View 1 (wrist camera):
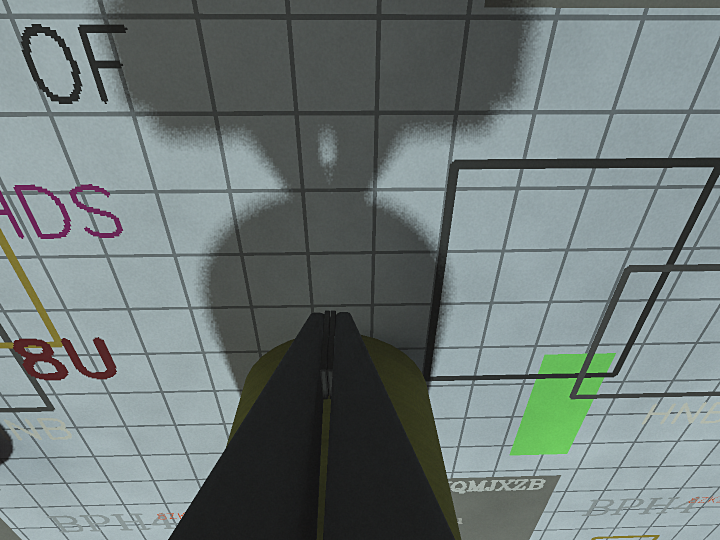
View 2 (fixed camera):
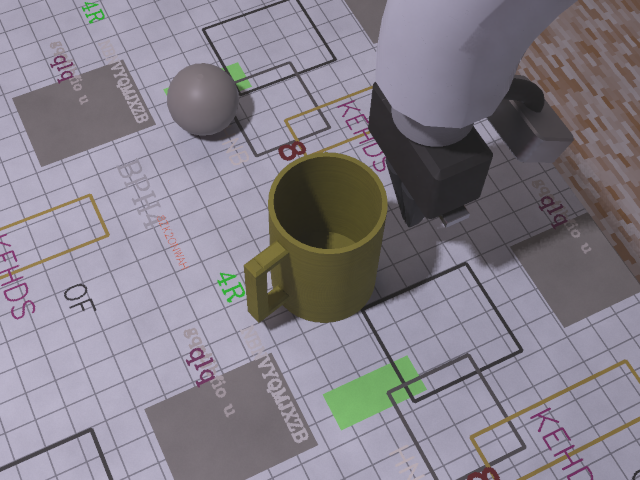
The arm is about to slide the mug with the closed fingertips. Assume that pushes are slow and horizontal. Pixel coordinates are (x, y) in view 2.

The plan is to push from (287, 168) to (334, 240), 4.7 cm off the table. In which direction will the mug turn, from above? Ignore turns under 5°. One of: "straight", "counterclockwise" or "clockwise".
clockwise
